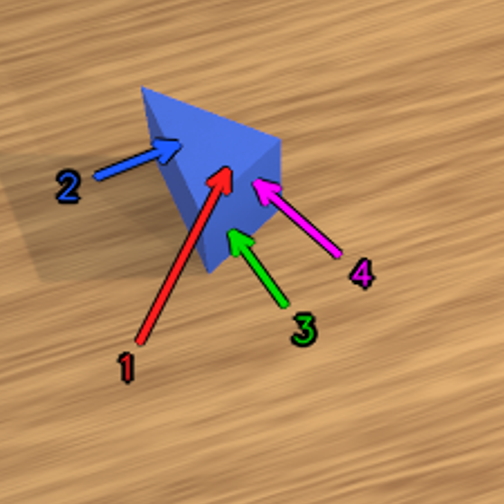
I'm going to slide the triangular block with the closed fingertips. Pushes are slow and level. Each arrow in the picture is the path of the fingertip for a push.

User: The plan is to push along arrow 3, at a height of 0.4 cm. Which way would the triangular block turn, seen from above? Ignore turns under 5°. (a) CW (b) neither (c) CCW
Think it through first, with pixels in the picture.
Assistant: The push goes from (284, 304) to (232, 233).
In the picture, it goes mostly up.
The center of mass is at (210, 180). Projected to the push's height, it's at (213, 206).
The push's line passes through the center of mass.
Pushing up, through the center of mass, slides it with almost no turn.
Answer: b
